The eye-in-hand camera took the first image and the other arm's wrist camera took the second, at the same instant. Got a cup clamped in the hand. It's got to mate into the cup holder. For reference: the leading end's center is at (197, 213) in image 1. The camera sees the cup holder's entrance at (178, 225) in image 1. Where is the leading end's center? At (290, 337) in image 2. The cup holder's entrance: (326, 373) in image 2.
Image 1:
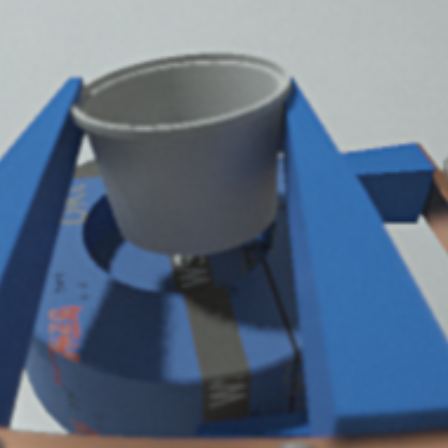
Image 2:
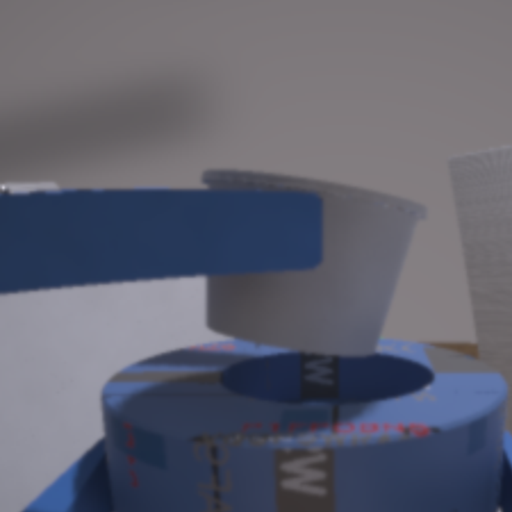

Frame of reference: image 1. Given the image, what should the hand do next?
Tilt the cup's rear end 6° right and 9° towards the camera, pivoting on its leading end. Shift the cup 4.5 mm left and 6.8 mm away from the camera. Then slide it straight in.

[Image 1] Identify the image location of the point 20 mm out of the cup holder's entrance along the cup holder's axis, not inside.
(175, 157)

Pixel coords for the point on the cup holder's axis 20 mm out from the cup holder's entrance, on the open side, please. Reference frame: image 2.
(325, 282)

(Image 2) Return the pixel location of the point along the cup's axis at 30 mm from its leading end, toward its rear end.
(314, 195)

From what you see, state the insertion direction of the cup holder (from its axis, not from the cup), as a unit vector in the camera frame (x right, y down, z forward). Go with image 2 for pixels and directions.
[0.00, 0.96, 0.29]

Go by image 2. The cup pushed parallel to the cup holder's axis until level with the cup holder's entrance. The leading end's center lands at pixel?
(291, 377)

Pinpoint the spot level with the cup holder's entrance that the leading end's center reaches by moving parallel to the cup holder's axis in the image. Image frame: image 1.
(198, 242)

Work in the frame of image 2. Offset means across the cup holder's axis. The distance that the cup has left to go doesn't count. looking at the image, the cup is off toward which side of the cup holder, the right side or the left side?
the left side
